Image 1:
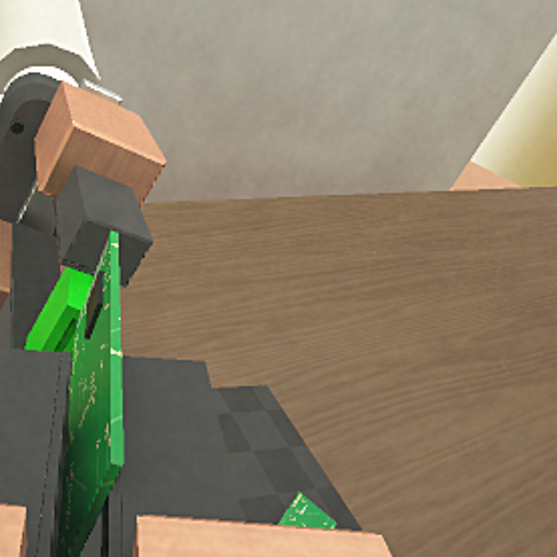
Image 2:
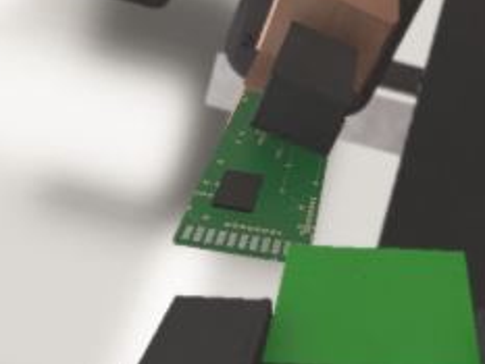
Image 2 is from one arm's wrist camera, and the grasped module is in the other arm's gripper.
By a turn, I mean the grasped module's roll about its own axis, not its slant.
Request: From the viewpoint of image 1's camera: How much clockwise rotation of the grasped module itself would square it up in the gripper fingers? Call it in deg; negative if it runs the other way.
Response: -15
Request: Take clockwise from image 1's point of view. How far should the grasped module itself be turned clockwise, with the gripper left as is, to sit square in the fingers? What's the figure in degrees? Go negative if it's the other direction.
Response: -15
